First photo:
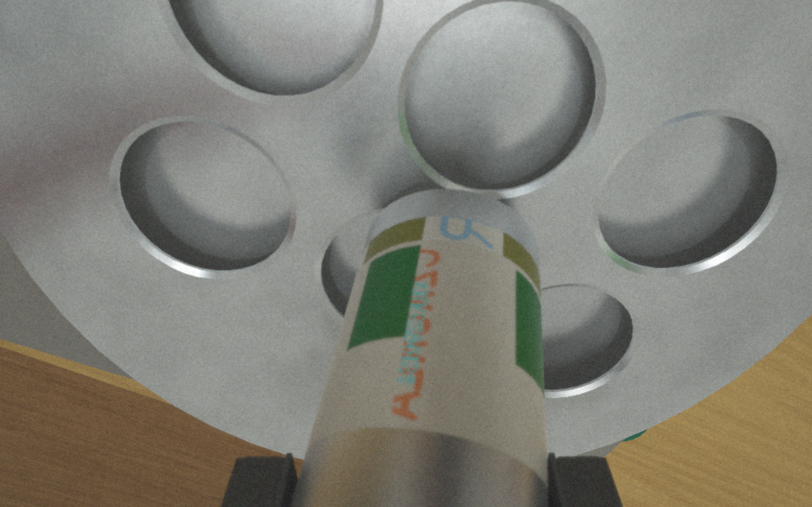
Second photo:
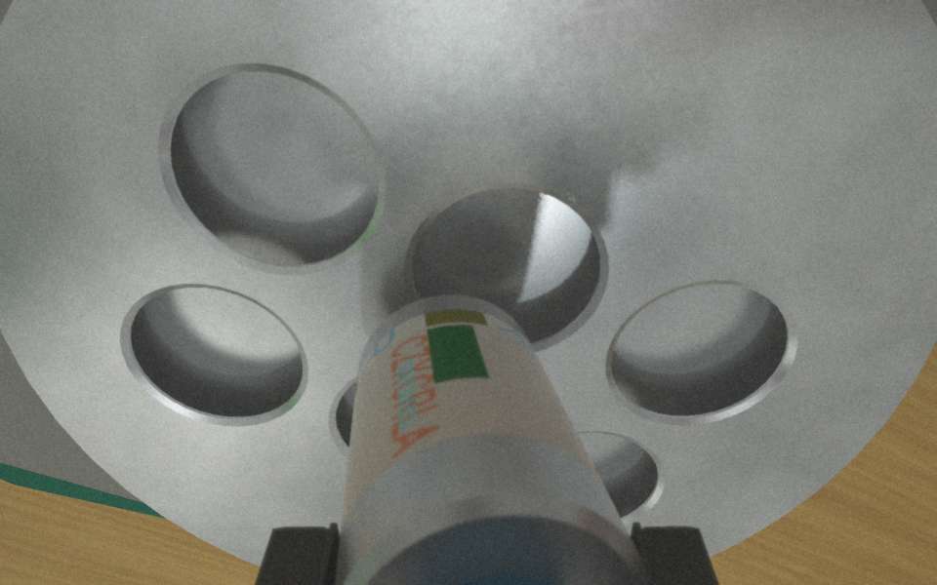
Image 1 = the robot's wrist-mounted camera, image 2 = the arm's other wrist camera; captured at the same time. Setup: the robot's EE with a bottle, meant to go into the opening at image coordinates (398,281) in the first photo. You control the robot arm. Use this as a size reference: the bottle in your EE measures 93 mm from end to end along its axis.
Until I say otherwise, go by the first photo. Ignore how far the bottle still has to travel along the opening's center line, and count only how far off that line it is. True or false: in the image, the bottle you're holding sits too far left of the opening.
False

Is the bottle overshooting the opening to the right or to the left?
right

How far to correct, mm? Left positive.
16.5 mm

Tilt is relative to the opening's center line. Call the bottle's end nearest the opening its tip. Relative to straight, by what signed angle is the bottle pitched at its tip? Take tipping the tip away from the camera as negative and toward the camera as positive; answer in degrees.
+12.8°

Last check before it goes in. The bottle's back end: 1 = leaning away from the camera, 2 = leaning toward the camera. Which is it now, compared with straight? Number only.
1

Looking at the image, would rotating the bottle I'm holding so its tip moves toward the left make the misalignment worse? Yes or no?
No

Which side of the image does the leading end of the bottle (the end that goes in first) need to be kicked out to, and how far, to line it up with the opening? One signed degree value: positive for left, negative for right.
8.2°

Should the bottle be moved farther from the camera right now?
Yes

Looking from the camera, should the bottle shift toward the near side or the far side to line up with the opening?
Far side
